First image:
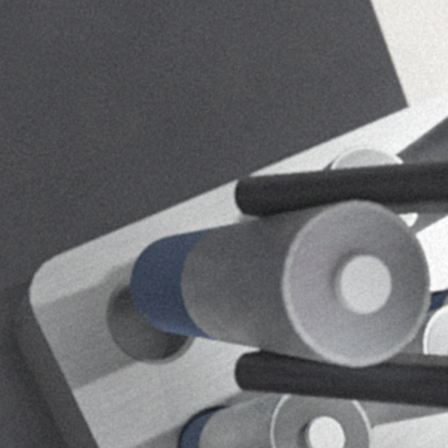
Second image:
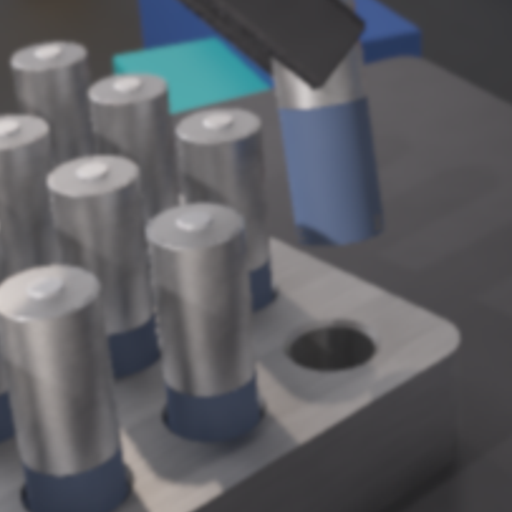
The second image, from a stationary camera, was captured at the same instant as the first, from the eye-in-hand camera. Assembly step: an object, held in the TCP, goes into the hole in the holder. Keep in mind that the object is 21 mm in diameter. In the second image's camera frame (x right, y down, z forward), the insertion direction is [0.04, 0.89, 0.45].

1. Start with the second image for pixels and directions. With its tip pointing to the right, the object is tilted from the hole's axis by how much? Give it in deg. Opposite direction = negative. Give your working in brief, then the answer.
Tip at (341, 235)
30 mm back along its center line: (324, 111)
If it were straight, that would be at (336, 120)
The difference has a component of 11.6 px to the left
At about 4.32 px/mm, that's 11.6 / 4.32 = 2.7 mm
Its back end leans asin(2.7 / 30) = 5° that way, so its tip points to the right
So: 5

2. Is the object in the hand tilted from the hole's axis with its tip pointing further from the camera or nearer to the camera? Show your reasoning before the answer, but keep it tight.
If it were straight, the object would be seen about 62° from end-on
It's seen about 77° from end-on
Its back end leans 77 - 62 = 15° further from the camera, so its tip points nearer to the camera
So: nearer

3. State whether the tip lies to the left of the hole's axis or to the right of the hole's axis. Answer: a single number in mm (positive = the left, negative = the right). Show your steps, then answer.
Tip at (341, 235), hole at (332, 344)
Gap along the axis ≈ 29.9 mm
Pushed straight in, it lands at (346, 341)
Its miss has a component of 14.6 px to the right
Scale that way ≈ 4.03 px/mm
Offset = 14.6 / 4.03 = 3.6 mm
So: -3.6
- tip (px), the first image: (176, 283)
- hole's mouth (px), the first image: (152, 317)
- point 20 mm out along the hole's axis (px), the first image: (178, 296)
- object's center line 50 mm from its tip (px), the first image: (285, 283)
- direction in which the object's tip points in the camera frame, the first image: [-0.20, 0.00, 0.98]
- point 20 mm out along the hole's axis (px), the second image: (328, 274)
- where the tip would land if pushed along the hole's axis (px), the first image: (138, 316)

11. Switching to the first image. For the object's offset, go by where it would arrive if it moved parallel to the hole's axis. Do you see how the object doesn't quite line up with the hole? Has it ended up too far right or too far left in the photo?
It's ended up too far left.

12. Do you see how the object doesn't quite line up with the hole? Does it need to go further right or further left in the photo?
It needs to go further right.

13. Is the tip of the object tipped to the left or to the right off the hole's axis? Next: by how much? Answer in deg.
left, 1°

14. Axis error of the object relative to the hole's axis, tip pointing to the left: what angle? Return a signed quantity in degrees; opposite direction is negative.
1
